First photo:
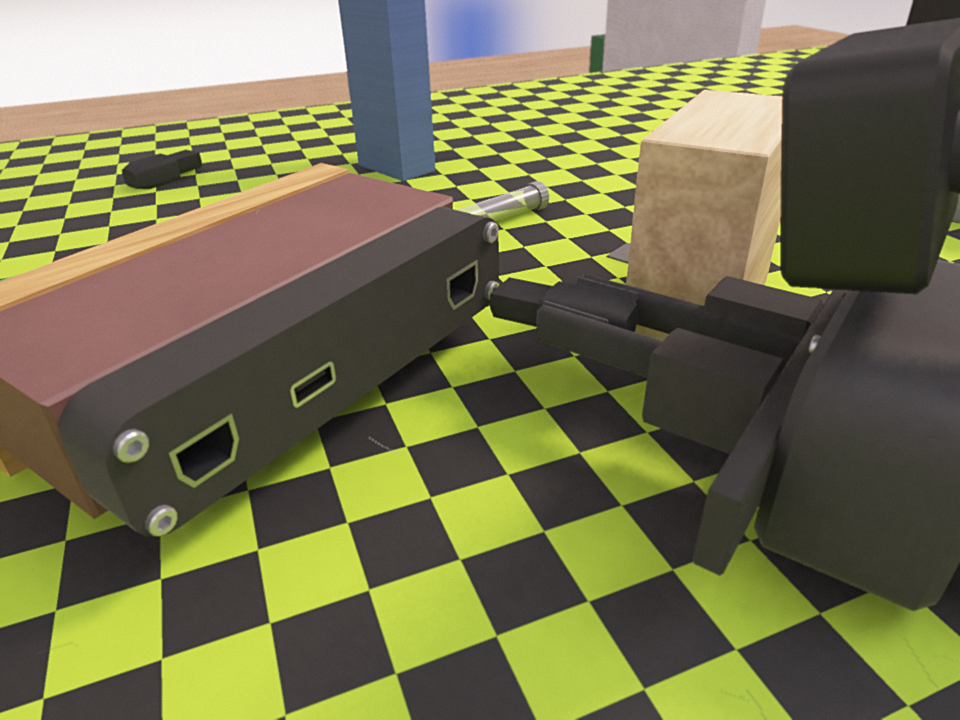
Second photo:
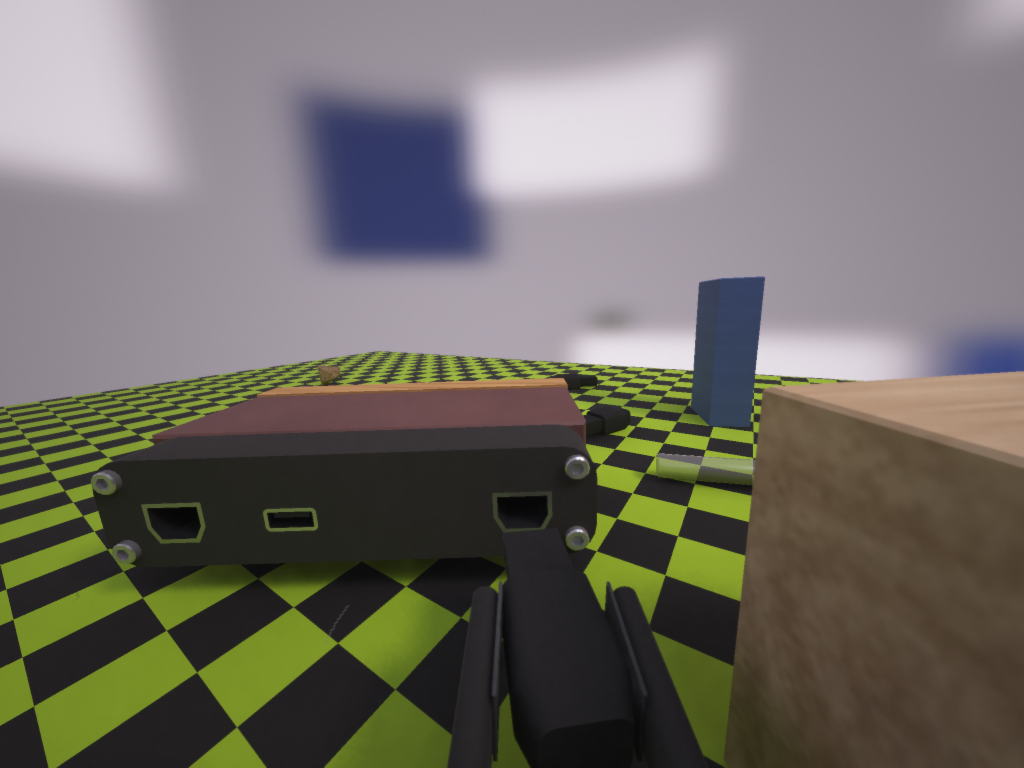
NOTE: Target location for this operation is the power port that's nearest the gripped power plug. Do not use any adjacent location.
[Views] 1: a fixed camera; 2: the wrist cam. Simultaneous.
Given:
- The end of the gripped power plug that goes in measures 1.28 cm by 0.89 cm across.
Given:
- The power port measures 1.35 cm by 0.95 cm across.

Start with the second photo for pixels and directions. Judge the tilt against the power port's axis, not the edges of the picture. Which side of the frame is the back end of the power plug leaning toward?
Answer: Right

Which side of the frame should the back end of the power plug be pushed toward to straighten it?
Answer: Left

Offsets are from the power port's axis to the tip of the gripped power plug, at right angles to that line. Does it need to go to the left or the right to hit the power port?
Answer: left

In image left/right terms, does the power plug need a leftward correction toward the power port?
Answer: Yes

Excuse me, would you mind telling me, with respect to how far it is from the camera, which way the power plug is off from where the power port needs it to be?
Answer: Too far from the camera

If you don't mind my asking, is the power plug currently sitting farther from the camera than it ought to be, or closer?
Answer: farther
